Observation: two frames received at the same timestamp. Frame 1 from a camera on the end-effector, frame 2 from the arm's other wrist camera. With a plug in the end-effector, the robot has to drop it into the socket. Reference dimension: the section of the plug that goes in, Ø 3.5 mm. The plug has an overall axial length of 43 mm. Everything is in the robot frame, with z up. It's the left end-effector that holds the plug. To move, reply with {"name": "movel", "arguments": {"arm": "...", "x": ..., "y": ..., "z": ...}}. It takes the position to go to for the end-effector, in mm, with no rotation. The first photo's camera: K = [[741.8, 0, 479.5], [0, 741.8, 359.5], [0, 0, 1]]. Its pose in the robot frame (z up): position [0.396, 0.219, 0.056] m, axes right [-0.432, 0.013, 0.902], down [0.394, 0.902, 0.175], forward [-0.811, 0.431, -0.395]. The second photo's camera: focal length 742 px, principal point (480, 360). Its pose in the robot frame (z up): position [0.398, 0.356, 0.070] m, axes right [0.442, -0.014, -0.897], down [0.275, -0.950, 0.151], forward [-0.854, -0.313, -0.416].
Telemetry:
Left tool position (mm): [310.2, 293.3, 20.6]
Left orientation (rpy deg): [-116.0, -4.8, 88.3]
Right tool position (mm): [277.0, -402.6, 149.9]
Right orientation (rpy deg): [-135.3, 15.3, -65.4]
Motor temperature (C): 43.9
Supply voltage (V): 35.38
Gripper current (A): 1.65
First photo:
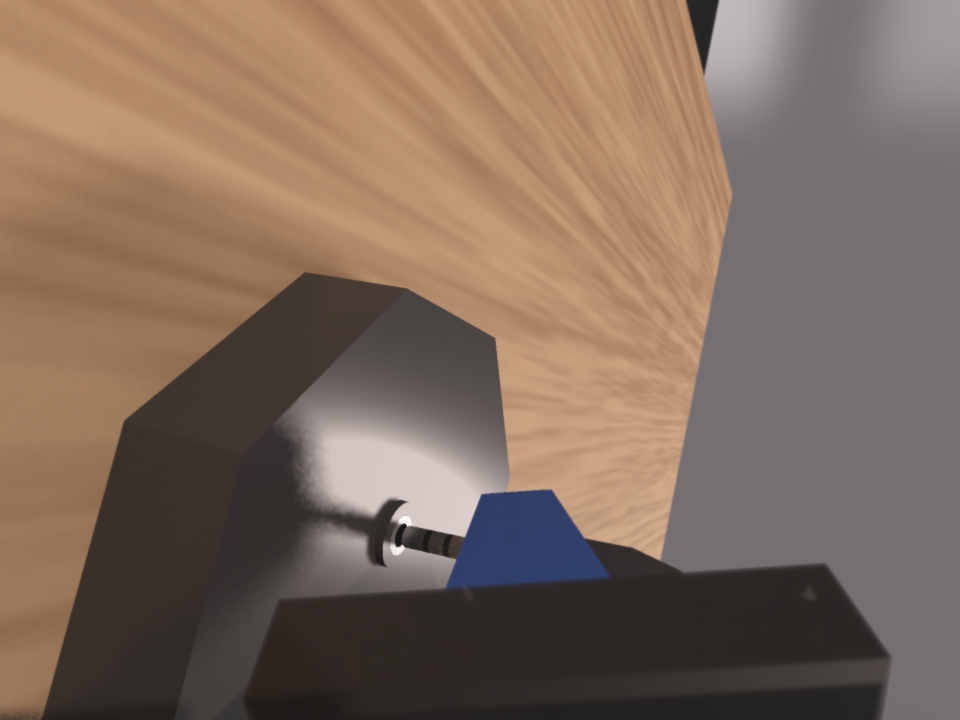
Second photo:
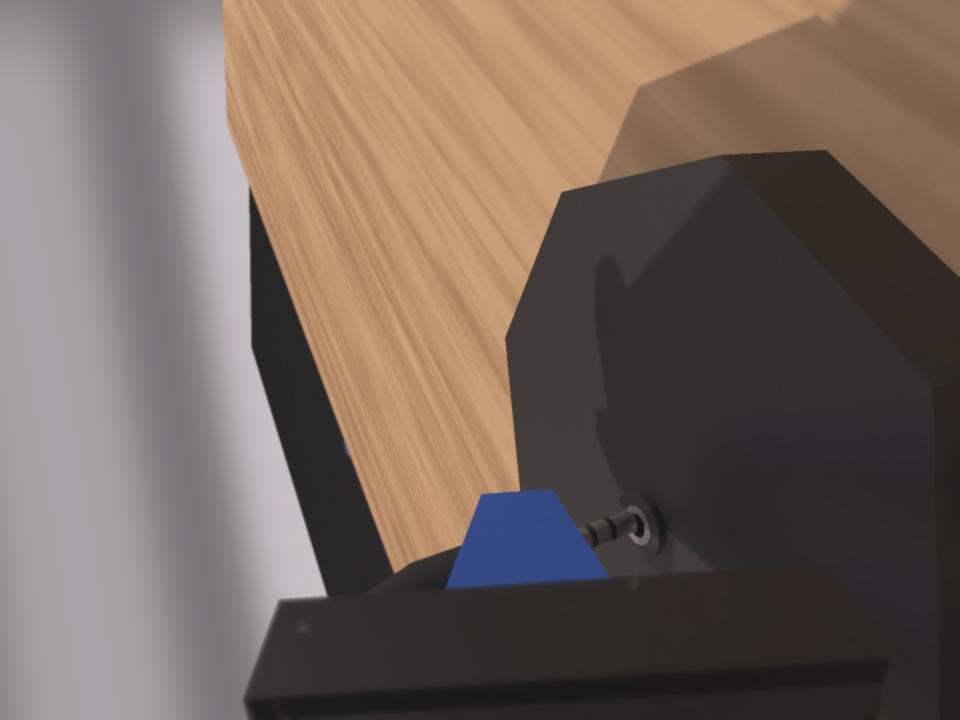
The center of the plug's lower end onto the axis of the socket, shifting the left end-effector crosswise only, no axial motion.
{"name": "movel", "arguments": {"arm": "left", "x": 310.9, "y": 292.7, "z": 20.6}}
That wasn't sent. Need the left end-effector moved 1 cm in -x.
{"name": "movel", "arguments": {"arm": "left", "x": 300.2, "y": 293.3, "z": 20.6}}
